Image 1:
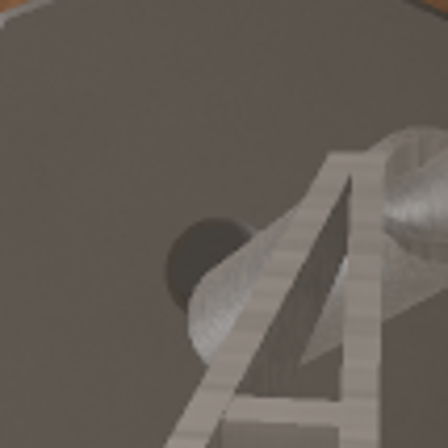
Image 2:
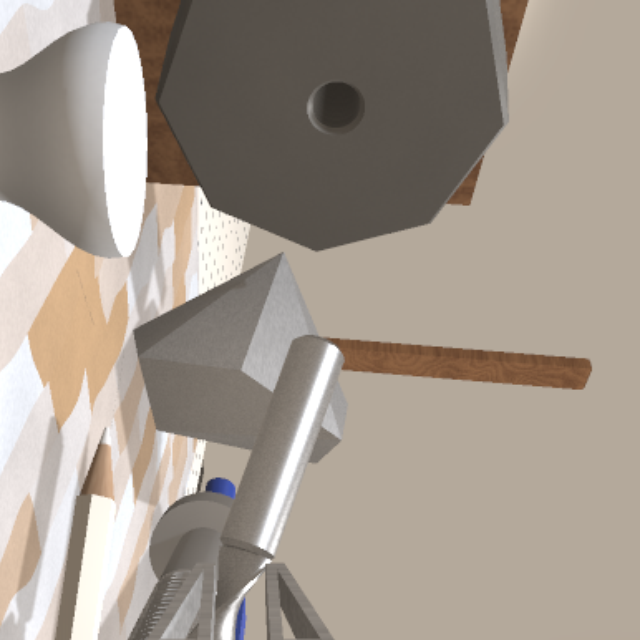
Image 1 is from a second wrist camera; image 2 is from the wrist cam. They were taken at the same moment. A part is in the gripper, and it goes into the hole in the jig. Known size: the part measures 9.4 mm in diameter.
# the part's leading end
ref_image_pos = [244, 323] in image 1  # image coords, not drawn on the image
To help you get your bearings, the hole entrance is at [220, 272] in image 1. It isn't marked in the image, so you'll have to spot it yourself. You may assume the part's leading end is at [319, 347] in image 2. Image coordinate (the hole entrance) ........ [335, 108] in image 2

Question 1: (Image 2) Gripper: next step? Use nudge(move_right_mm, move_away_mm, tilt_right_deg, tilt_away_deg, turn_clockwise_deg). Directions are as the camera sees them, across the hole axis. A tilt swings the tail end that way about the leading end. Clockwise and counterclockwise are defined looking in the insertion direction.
nudge(-1.2, 1.0, 14, -16, 0)
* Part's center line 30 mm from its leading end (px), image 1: [390, 230]
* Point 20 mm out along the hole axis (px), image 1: [230, 281]
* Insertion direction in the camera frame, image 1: [0.02, -0.01, 1.00]
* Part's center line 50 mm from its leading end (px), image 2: [219, 625]
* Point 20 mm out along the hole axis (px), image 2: [329, 177]
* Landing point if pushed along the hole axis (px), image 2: [342, 103]
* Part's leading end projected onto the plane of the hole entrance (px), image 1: [208, 281]
